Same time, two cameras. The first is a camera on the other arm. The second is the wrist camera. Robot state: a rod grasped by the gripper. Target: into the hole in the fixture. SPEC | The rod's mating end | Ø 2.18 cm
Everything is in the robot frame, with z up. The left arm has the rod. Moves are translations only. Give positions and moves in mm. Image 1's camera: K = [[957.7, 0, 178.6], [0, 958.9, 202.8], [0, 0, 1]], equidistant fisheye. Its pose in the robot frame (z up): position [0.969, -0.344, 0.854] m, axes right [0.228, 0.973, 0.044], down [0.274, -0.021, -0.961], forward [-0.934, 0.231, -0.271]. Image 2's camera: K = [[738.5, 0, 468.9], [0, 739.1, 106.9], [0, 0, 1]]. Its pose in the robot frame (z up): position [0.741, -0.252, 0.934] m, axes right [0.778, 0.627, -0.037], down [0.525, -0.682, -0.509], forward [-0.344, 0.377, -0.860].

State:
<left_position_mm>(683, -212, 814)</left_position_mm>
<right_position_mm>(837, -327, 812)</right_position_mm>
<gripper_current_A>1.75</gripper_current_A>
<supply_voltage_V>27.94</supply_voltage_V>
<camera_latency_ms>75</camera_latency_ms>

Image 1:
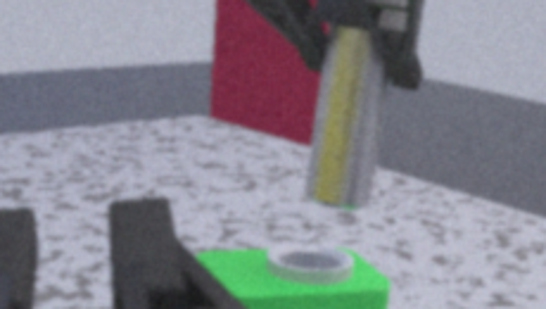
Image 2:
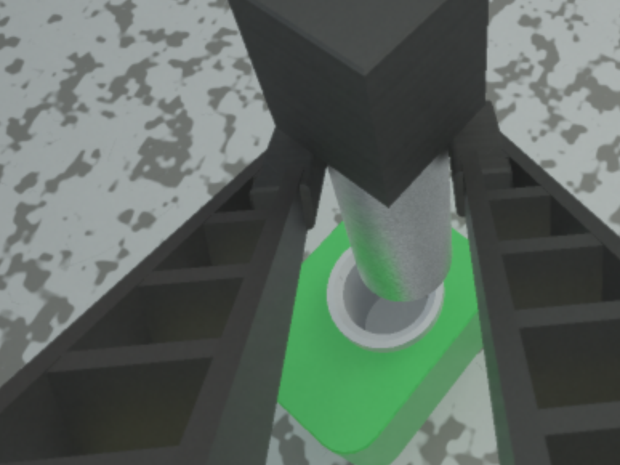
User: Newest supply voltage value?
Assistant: 27.94 V

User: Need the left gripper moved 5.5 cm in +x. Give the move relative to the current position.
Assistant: (55, 0, 0)
